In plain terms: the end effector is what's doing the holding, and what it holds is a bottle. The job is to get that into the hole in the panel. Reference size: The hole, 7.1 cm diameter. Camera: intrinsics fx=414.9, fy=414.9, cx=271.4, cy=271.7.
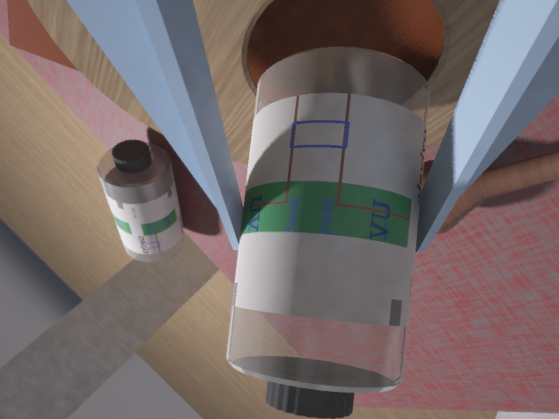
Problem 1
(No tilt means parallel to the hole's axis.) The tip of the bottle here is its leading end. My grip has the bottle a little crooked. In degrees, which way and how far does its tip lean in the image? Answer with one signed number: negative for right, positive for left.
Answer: -6°

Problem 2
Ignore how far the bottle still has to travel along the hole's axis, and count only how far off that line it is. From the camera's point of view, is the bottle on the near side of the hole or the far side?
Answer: The far side.

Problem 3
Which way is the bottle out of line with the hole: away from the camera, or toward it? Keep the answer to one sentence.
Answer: It is out of line away from the camera.

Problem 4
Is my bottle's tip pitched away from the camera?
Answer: No.
